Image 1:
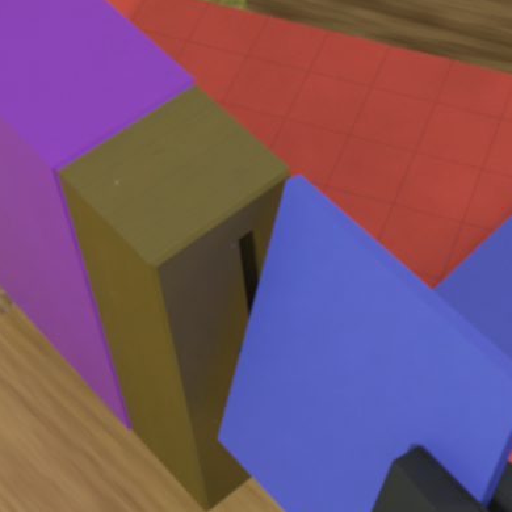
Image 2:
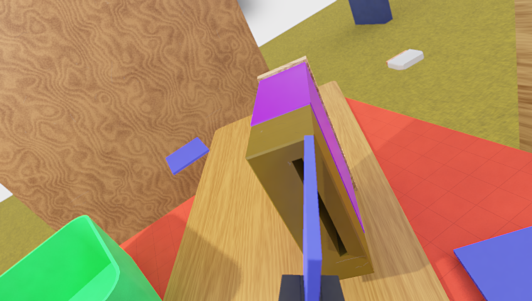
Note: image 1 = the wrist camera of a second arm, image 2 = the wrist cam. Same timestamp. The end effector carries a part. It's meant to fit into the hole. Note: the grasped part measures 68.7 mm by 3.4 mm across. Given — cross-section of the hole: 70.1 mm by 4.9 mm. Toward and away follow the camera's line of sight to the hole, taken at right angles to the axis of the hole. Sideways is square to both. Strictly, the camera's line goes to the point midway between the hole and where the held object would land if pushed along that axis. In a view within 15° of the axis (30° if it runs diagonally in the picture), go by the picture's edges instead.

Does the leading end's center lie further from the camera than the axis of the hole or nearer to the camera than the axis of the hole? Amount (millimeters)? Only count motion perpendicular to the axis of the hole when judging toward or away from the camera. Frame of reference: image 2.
12.7 mm nearer
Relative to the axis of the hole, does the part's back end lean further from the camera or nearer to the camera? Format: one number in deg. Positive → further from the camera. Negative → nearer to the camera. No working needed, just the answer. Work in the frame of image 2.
-2
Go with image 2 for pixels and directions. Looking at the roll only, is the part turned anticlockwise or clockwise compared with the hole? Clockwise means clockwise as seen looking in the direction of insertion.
clockwise
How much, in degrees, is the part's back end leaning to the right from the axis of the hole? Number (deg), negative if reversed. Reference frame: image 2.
-2
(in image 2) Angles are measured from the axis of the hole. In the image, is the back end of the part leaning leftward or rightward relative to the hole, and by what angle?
Leftward, 2°
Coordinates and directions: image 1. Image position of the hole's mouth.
(261, 332)
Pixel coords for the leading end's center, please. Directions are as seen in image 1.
(255, 315)
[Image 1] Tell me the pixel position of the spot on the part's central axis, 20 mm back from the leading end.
(320, 379)
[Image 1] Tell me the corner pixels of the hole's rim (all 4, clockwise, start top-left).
(238, 239), (258, 225), (279, 409), (263, 422)
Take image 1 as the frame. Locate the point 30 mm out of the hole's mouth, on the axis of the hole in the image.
(358, 428)
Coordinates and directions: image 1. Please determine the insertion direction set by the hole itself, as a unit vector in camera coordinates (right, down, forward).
[-0.67, -0.58, 0.47]
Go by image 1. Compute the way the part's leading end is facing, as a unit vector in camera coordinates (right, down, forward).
[-0.65, -0.56, 0.51]
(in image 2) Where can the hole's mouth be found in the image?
(323, 213)
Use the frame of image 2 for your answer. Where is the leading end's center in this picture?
(307, 200)
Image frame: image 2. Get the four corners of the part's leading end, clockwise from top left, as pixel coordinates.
(304, 135), (313, 135), (309, 250), (303, 250)
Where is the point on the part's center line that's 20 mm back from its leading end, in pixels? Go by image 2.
(308, 232)
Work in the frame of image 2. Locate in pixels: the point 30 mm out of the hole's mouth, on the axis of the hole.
(329, 265)
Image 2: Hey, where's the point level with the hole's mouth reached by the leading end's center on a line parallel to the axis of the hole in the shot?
(307, 194)
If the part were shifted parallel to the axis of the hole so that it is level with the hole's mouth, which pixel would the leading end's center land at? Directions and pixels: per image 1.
(244, 303)
